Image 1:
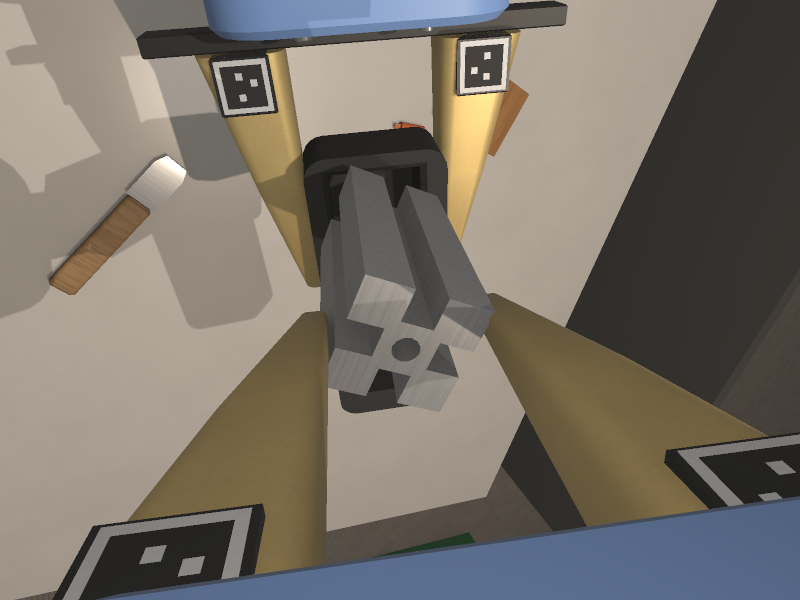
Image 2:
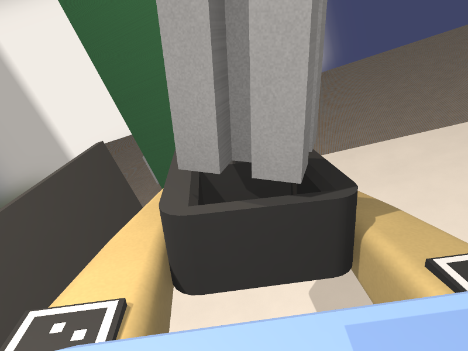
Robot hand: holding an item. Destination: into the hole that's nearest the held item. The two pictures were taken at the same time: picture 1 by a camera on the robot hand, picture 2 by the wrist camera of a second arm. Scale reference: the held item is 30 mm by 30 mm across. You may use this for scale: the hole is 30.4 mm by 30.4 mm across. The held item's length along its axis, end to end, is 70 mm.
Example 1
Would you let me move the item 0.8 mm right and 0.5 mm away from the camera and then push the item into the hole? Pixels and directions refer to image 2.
Not yet. That move goes the wrong way. Tilt the item's tail end 2.1° left and 5.1° away from the camera, pivoting on its tip. Turn it 25.4° counterclockwise, as seen from its tail end. Move the item 0.8 mm left and 0.5 mm away from the camera. Then push it straight in.

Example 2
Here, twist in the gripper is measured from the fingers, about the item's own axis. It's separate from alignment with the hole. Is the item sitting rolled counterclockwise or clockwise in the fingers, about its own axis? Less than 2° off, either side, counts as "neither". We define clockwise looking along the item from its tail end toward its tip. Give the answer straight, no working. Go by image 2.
Clockwise
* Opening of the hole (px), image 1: (378, 215)
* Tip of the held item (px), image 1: (378, 222)
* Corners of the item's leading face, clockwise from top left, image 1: (350, 165), (437, 195), (402, 272), (320, 247)
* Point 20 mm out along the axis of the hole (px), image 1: (385, 245)
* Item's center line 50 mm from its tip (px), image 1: (395, 301)
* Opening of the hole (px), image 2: (252, 172)
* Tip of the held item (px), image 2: (253, 152)
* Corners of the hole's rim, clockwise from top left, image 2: (198, 161), (290, 152), (324, 187), (197, 201)
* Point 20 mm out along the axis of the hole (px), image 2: (248, 100)
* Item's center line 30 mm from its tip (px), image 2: (252, 31)
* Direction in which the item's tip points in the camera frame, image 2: [0.04, 0.90, 0.44]
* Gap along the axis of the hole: 6.0 mm
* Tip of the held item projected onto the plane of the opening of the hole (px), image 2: (254, 173)
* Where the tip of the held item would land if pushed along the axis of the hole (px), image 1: (376, 213)
